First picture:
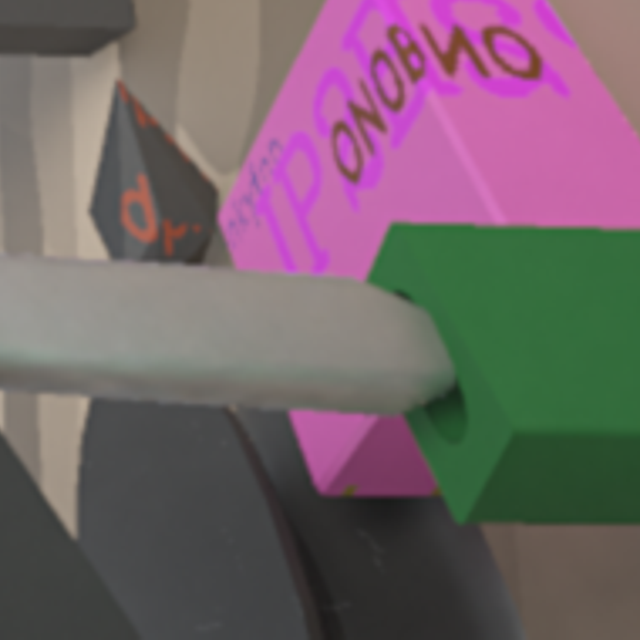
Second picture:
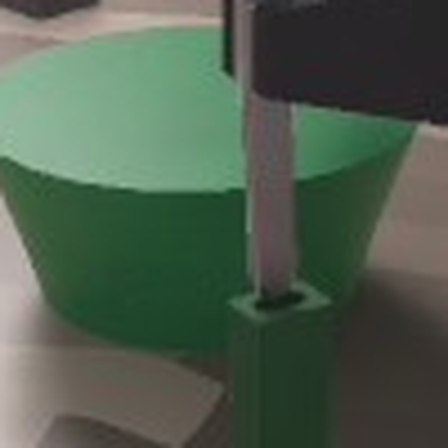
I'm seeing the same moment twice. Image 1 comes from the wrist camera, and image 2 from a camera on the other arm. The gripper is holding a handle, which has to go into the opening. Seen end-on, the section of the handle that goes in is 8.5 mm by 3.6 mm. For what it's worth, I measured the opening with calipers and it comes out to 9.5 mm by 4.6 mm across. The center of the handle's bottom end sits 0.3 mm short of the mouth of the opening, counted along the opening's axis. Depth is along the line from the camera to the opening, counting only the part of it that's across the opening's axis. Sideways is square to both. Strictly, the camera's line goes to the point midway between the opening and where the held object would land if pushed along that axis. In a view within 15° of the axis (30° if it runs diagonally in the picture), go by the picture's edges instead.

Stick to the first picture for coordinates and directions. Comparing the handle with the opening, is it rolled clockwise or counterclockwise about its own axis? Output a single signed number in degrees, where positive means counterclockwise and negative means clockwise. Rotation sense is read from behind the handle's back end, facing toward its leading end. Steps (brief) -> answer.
Across its leading end, its midline runs from (417, 310) to (452, 388)
Matched to the opening, that would run from (416, 312) to (453, 386)
So it's rolled about 4° clockwise
=> -4
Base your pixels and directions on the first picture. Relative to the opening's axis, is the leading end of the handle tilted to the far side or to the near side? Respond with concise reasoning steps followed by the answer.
If it were straight, the handle would be seen about 60° from end-on
It's seen about 62° from end-on
Its back end leans 62 - 60 = 2° to the far side, so its leading end points to the near side
=> Near side
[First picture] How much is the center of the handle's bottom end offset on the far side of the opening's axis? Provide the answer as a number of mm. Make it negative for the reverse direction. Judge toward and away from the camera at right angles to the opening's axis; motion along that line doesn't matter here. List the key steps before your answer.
The first picture: leading end at (434, 348), opening at (424, 364)
The second picture: leading end at (274, 294), opening at (279, 301)
Let g be the gap along the axis, d the offset away from the first picture's camera, and s the offset downward in the first picture
s ≈ -0.9 mm
In the first picture it looks -0.8 mm out along the axis: 0.87 g + 0.49 d = -0.8
In the second picture it looks 1.2 mm out along the axis: 0.89 g - 0.46 d - 0.02 s = 1.2
Solving: g = 0.3 mm, d = -2.1 mm
=> -2.1
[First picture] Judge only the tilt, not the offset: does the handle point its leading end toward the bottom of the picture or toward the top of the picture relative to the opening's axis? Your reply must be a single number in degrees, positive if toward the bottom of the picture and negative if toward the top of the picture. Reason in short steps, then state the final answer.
Leading end at (434, 348)
20 mm back along its center line: (116, 327)
If it were straight, that would be at (121, 342)
The difference has a component of 14.7 px toward the top of the picture
At about 18.3 px/mm, that's 14.7 / 18.3 = 0.8 mm
Its back end leans asin(0.8 / 20) = 2° that way, so its leading end points toward the bottom of the picture
=> +2
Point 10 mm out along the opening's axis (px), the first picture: (271, 361)
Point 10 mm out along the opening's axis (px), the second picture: (280, 246)
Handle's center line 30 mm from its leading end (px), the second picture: (267, 128)
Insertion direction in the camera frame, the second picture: [0.04, 0.91, 0.40]
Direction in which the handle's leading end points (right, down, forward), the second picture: [0.09, 0.90, 0.42]
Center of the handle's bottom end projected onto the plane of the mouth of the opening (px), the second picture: (274, 295)
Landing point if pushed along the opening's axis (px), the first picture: (438, 348)
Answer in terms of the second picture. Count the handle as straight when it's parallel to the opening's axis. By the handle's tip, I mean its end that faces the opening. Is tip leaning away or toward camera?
away
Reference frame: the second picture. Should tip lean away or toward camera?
toward
